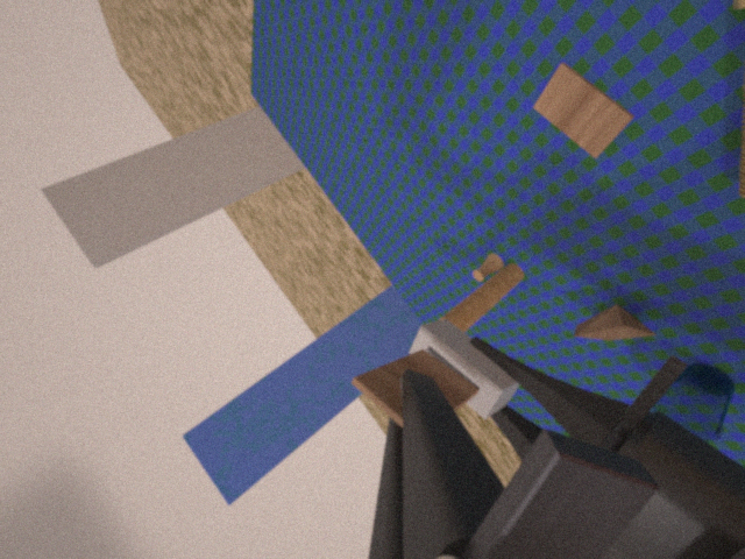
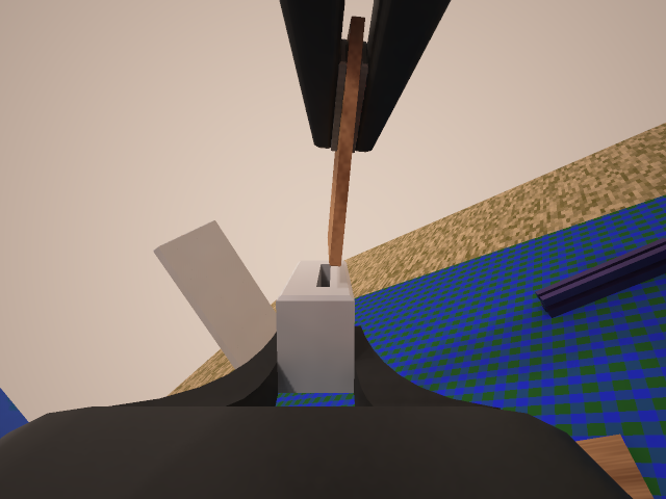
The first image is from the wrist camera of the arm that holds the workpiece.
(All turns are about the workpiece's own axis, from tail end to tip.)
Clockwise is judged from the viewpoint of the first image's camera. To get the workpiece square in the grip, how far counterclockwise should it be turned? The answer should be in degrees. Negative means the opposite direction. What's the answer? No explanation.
0
